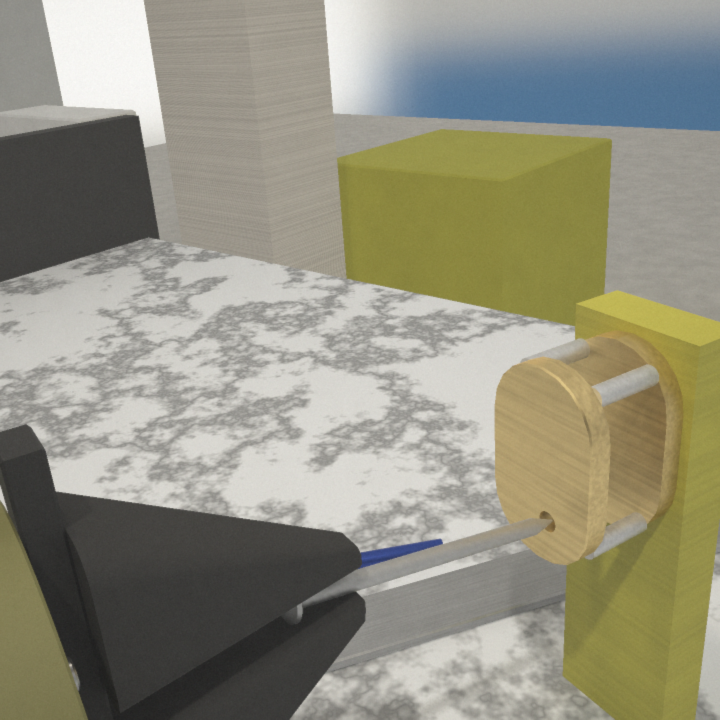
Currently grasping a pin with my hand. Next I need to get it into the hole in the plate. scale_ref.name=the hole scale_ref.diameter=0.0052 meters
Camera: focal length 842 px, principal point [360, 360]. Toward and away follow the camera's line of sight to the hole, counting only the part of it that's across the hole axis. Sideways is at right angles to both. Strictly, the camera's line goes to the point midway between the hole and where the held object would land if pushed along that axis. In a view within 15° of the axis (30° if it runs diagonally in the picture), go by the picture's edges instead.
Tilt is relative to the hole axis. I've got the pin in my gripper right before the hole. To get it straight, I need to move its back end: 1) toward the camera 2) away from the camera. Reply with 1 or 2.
2
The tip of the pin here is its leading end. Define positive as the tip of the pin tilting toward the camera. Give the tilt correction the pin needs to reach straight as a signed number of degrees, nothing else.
7
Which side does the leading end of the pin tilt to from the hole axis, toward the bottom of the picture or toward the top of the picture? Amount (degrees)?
6° down
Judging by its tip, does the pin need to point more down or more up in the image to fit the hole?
up
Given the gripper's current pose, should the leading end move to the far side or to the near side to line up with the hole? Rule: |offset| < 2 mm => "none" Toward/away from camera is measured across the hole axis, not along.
far side
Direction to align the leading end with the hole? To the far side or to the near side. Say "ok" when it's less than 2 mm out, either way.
far side
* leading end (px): [551, 520]
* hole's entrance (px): [547, 521]
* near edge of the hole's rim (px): [553, 518]
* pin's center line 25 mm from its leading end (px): [466, 546]
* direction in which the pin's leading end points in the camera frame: [0.84, -0.12, 0.54]
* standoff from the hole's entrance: 2.7 mm
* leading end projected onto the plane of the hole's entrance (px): [560, 516]
